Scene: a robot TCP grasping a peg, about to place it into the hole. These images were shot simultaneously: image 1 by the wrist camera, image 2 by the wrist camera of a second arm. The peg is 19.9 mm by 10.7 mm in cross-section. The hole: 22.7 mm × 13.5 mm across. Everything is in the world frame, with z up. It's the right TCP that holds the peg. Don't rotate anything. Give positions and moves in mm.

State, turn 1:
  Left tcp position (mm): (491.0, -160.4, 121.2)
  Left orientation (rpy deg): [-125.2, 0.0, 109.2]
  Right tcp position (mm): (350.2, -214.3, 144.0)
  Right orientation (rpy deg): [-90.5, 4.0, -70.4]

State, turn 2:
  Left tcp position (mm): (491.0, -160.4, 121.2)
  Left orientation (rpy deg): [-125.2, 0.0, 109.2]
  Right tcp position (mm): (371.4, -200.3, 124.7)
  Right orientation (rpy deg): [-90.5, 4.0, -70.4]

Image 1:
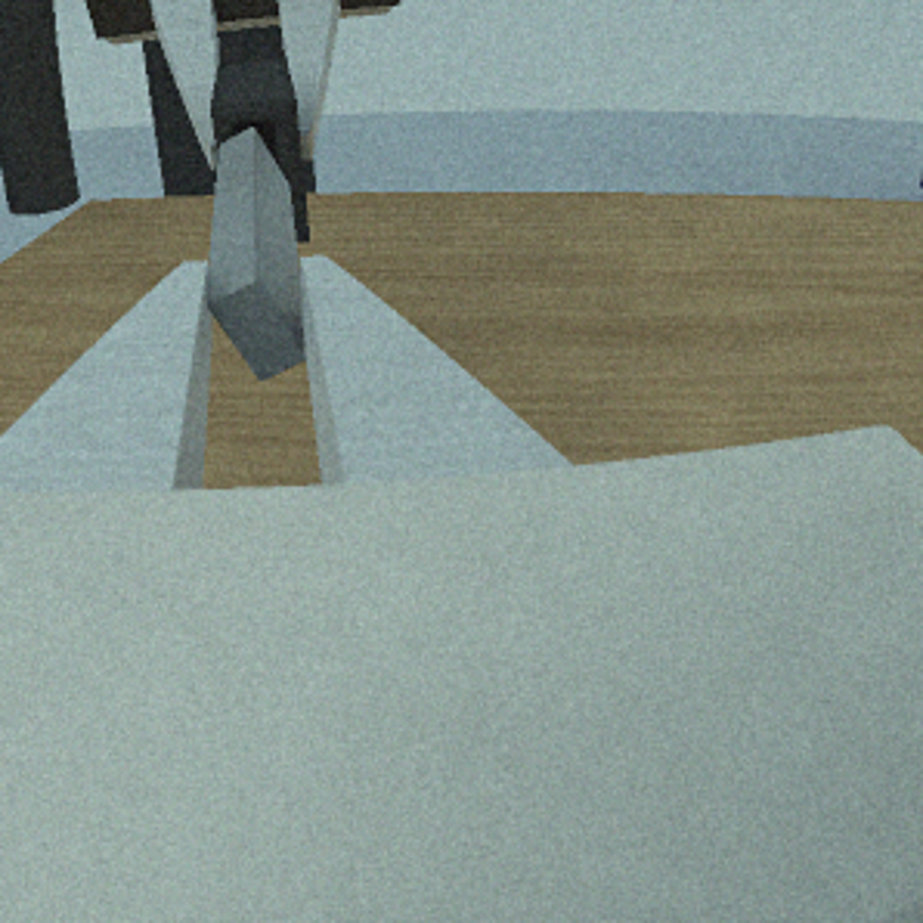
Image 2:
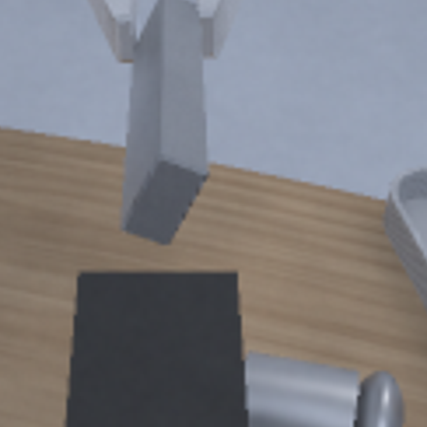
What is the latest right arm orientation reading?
[-90.5, 4.0, -70.4]
